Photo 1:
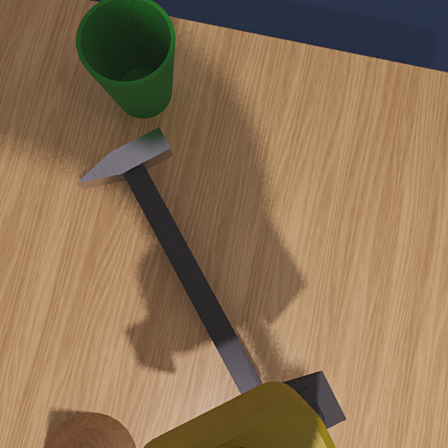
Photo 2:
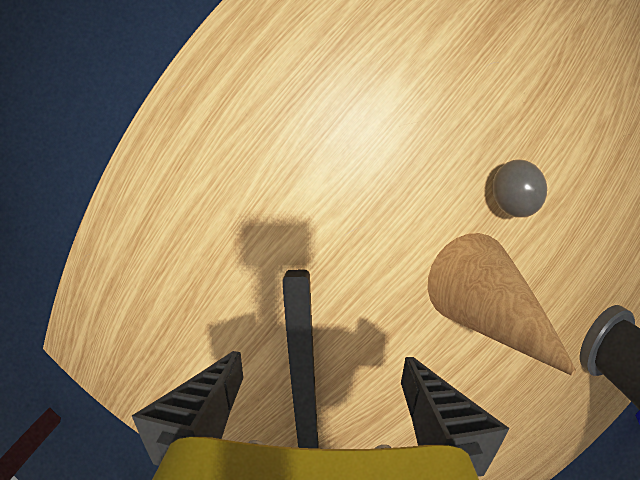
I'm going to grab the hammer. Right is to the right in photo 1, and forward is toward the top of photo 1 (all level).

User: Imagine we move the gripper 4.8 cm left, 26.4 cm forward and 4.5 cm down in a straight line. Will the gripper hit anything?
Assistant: Yes
